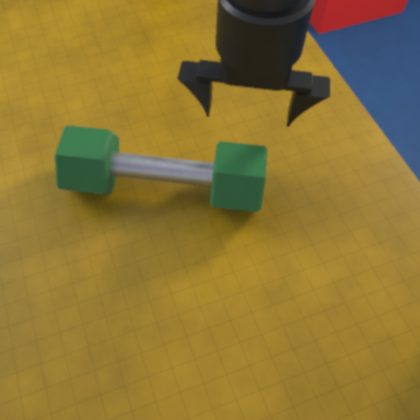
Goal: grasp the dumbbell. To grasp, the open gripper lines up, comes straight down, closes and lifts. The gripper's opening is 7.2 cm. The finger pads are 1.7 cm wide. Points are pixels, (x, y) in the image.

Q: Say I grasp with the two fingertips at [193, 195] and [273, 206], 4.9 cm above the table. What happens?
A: The fingers miss it, and close on air.
